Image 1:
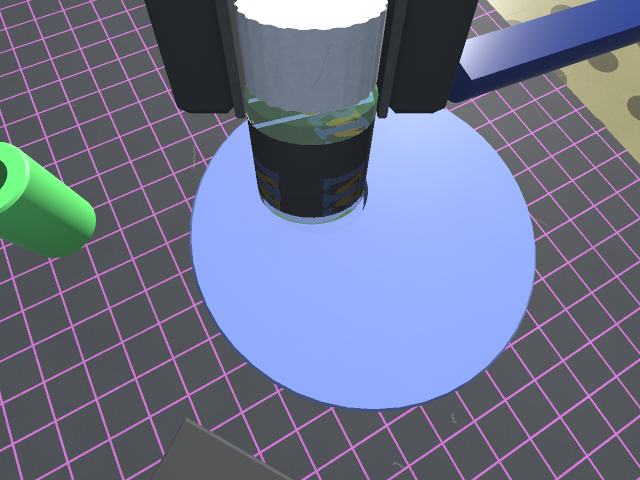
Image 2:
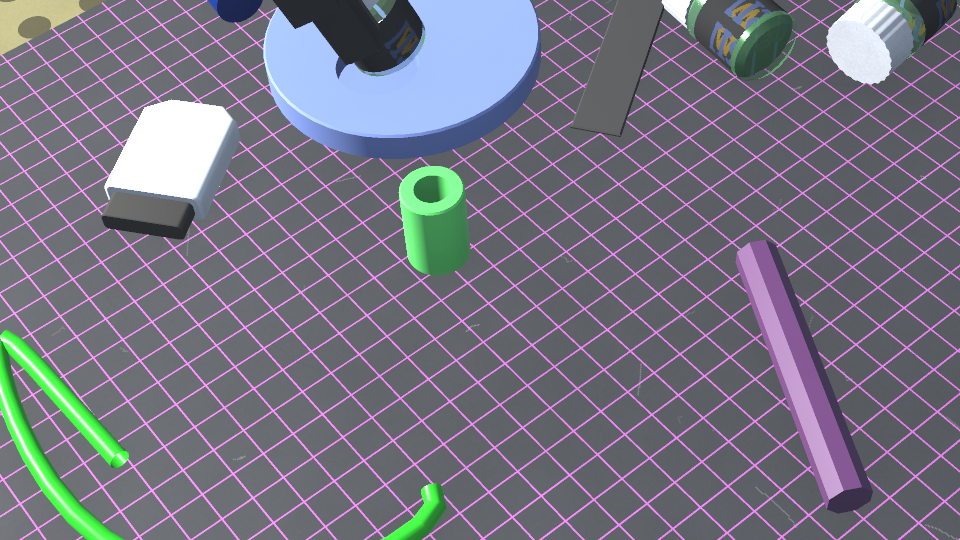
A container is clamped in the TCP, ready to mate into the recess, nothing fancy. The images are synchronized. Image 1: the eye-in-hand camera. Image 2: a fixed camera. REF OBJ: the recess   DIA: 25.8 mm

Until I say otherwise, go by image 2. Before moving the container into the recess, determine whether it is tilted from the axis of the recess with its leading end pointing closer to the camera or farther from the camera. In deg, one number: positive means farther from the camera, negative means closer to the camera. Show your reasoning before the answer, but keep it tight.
Leading end at (392, 48)
10 mm back along its center line: (377, 27)
If it were straight, that would be at (388, 23)
The difference has a component of 1.1 px closer to the camera
At about 2.27 px/mm, that's 1.1 / 2.27 = 0.5 mm
Its rear end leans asin(0.5 / 10) = 3° that way, so its leading end points farther from the camera
Answer: 3
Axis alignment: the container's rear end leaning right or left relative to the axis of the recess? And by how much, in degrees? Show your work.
Leading end at (392, 48)
10 mm back along its center line: (377, 27)
If it were straight, that would be at (388, 23)
The difference has a component of 11.7 px left
At about 3.35 px/mm, that's 11.7 / 3.35 = 3.5 mm
Its rear end leans asin(3.5 / 10) = 20° that way, so its leading end points right
Answer: left, 20 deg
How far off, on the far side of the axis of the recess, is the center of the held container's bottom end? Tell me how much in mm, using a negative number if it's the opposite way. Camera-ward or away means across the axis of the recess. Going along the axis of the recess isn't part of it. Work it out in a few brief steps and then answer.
Image 2: leading end at (392, 48), recess at (377, 65)
Image 1: leading end at (311, 191), recess at (318, 187)
Let g be the gap along the axis, d the offset away from image 2's camera, and s the offset to the right in image 2
s ≈ 5.2 mm
In image 2 it looks 4.5 mm out along the axis: 0.73 g + 0.69 d - 0.01 s = 4.5
In image 1 it looks -1.5 mm across the axis (right is positive): 1.0 d + 0.08 s = -1.5
Solving: g = 8.0 mm, d = -1.9 mm
Answer: -1.9
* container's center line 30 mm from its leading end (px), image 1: (311, 61)
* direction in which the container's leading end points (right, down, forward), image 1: [0.00, 0.64, 0.77]
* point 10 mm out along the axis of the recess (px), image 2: (373, 41)
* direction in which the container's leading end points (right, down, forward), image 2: [0.39, 0.50, 0.78]
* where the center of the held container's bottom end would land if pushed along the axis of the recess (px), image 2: (394, 67)
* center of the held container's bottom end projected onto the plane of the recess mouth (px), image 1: (310, 205)
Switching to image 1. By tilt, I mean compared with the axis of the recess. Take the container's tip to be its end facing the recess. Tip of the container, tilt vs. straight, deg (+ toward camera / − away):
20°
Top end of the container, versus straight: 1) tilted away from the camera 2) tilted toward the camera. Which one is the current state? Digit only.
1
